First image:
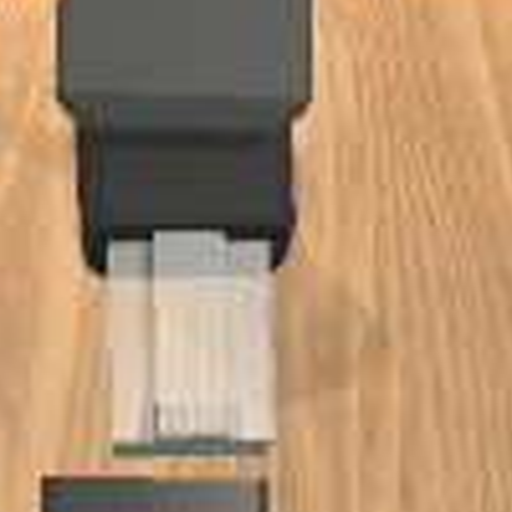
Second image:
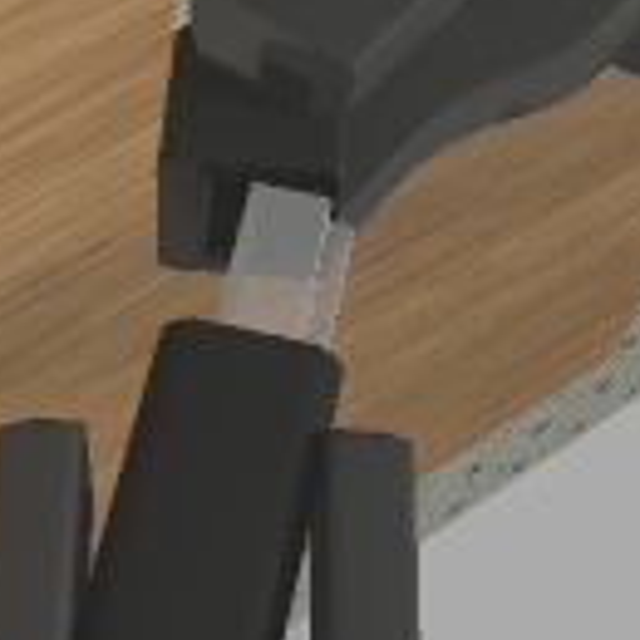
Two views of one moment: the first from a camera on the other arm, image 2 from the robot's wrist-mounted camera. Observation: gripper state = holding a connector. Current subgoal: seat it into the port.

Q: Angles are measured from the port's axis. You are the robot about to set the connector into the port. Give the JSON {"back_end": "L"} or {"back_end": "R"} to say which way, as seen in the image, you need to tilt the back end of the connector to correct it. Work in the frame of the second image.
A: {"back_end": "R"}
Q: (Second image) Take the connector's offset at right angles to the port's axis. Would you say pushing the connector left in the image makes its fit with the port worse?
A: No
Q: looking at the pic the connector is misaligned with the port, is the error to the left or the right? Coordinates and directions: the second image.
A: to the right
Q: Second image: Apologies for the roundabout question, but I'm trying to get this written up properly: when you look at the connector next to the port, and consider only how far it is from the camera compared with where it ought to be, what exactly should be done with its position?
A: Move it farther from the camera
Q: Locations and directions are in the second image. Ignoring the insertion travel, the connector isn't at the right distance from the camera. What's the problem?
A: It's too close to the camera.
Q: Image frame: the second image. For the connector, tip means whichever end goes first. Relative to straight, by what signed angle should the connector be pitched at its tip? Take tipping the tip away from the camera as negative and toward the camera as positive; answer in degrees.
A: -2°
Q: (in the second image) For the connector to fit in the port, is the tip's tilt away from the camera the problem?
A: No
